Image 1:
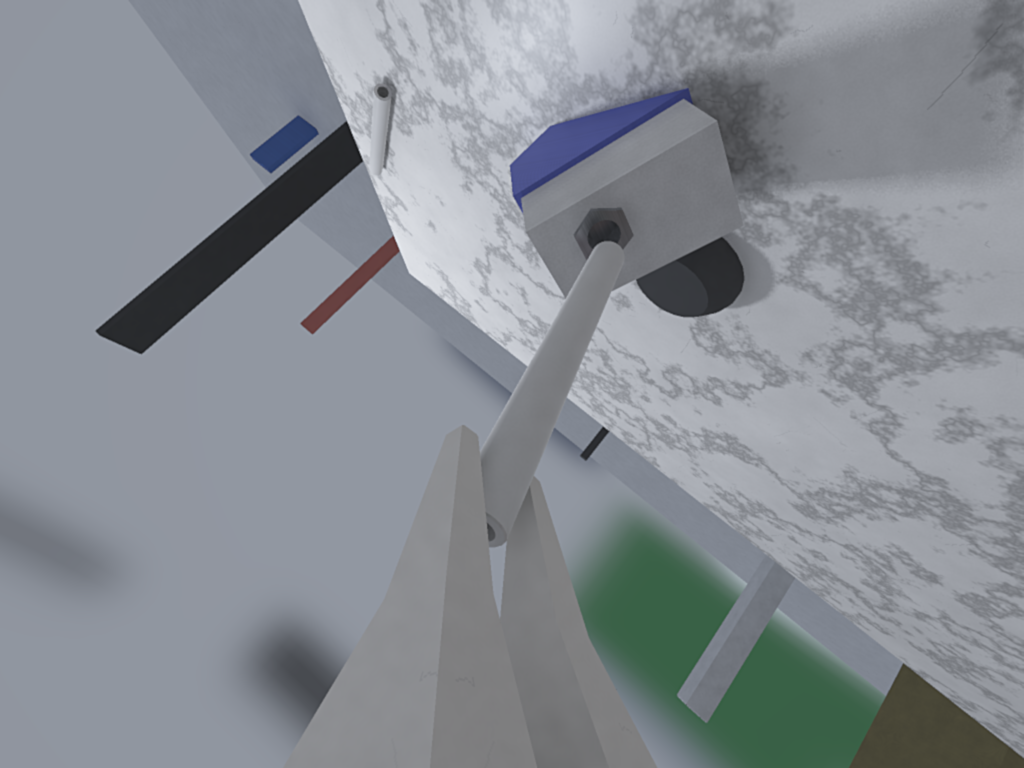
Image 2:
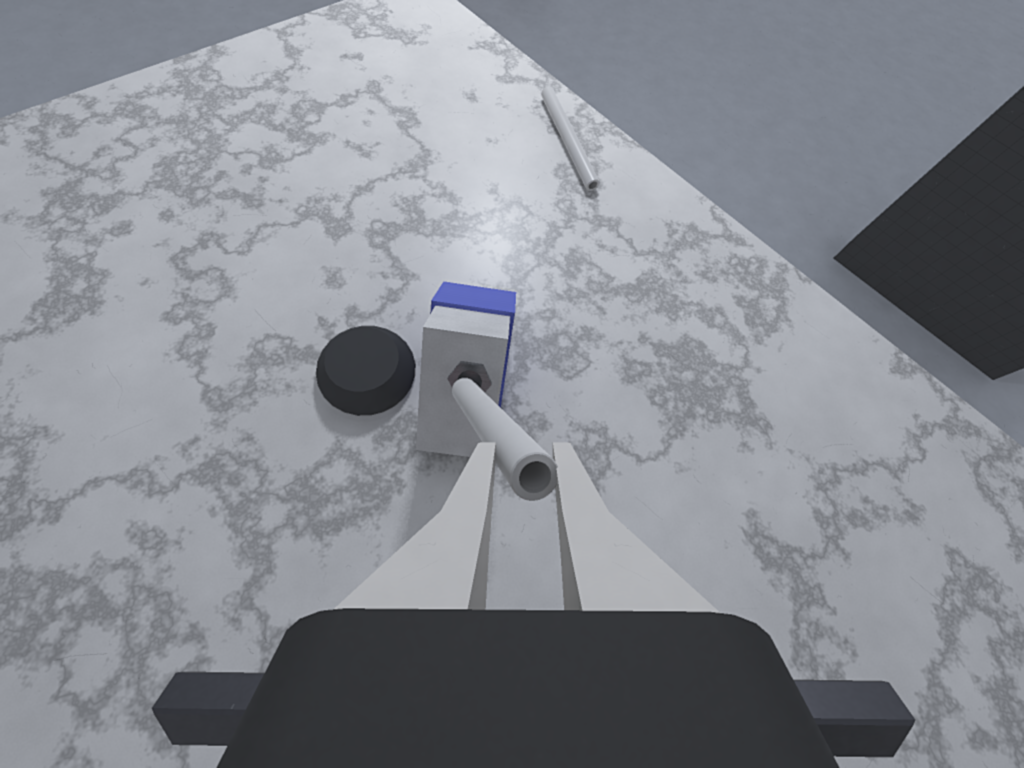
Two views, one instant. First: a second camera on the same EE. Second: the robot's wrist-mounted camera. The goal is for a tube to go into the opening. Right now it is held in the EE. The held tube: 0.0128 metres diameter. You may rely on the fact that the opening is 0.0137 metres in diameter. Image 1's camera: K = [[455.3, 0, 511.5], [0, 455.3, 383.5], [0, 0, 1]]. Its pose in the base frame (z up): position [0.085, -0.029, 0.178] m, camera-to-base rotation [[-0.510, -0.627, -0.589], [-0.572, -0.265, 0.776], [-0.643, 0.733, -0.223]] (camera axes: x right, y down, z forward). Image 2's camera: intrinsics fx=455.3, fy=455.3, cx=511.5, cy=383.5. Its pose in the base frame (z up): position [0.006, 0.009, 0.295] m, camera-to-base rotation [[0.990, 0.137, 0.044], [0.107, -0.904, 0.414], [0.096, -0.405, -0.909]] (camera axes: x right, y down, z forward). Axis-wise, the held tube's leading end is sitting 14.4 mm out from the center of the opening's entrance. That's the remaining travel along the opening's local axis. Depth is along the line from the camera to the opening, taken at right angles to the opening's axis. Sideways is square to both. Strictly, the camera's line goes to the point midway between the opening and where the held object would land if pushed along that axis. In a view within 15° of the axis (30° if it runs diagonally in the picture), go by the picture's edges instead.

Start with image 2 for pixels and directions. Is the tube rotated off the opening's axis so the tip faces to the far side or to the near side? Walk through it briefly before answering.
Tip at [464, 390]
50 mm back along its center line: [481, 411]
If it were straight, that would be at [450, 445]
The difference has a component of 35.0 px to the near side
At about 2.05 px/mm, that's 35.0 / 2.05 = 17.1 mm
Its rear end leans asin(17.1 / 50) = 20° that way, so its tip points to the far side
Answer: far side
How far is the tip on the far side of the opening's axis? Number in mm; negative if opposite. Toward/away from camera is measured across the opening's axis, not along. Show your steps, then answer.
Image 2: tip at [464, 390], opening at [469, 381]
Image 1: tip at [607, 257], opening at [604, 236]
Let g be the gap along the axis, d the offset away from image 2's camera, and s the offset to the right in image 2
s ≈ -1.5 mm
In image 2 it looks 5.0 mm out along the axis: 0.45 g + 0.89 d + 0.01 s = 5.0
In image 1 it looks -1.8 mm across the axis (right is positive): 1.0 d + 0.08 s = -1.8
Solving: g = 14.5 mm, d = -1.7 mm
Answer: -1.7
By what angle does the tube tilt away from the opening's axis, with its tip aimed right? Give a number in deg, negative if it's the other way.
-10
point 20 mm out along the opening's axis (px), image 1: [613, 259]
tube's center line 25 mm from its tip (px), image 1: [593, 286]
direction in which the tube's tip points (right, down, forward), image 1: [0.35, -0.61, 0.71]
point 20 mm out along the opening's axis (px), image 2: [465, 399]
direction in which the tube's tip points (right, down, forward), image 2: [-0.24, -0.16, 0.96]
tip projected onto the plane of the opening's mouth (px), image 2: [467, 378]
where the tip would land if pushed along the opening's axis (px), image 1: [601, 241]
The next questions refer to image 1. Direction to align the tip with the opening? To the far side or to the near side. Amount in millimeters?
near side, 1.4 mm
